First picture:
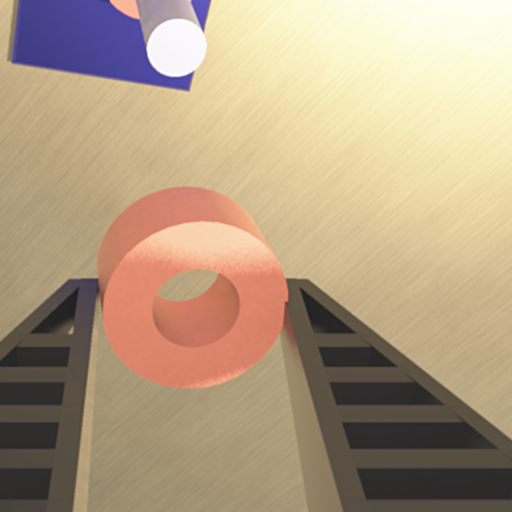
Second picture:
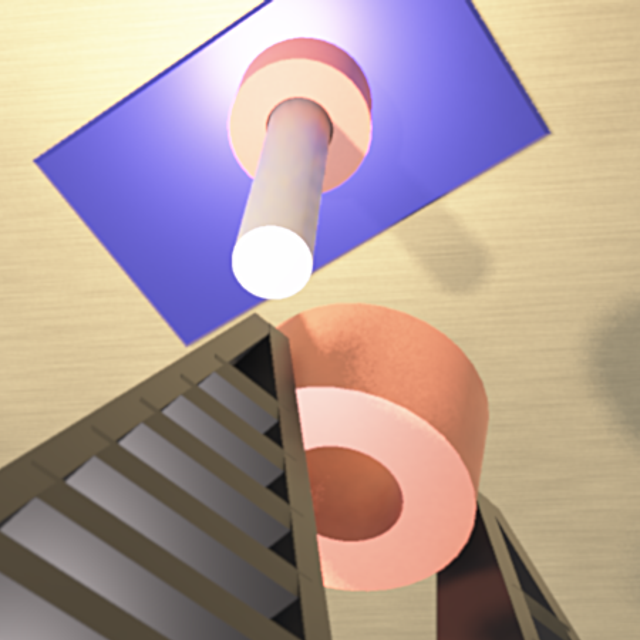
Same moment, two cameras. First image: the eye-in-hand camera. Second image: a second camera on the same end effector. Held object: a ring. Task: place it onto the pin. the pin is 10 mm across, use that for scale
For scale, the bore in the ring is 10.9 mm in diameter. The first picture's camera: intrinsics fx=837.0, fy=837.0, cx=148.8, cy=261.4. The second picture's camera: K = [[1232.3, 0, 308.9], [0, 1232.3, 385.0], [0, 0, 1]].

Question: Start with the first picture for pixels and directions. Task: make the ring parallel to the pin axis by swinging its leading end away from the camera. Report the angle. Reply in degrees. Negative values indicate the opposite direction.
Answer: -9

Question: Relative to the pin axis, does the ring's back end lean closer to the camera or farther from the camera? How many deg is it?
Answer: closer, 9°

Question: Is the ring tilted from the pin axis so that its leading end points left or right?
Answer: left

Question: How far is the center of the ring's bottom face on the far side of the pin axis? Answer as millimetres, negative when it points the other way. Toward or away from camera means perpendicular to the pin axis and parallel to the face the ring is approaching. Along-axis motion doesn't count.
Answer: +13
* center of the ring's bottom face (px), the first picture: (180, 265)
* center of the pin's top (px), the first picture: (176, 48)
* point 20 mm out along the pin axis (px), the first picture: (191, 96)
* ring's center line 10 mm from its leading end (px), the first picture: (192, 299)
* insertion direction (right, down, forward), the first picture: [-0.09, -0.57, 0.82]
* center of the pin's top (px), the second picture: (272, 263)
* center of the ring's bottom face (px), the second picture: (365, 404)
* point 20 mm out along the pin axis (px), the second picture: (256, 341)
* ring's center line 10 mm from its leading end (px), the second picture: (345, 475)
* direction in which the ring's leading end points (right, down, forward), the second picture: [0.21, -0.60, 0.78]
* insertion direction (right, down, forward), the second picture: [0.06, -0.52, 0.85]
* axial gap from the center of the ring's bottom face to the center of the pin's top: 44 mm
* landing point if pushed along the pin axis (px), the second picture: (374, 213)
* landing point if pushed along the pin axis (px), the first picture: (152, 125)

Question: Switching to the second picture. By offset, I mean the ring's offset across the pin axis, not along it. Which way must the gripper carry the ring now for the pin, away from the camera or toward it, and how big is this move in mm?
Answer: Away from the camera, 9 mm.

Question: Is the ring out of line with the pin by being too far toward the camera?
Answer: Yes

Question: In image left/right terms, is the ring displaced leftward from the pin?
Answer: No

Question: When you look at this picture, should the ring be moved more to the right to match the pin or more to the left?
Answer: left
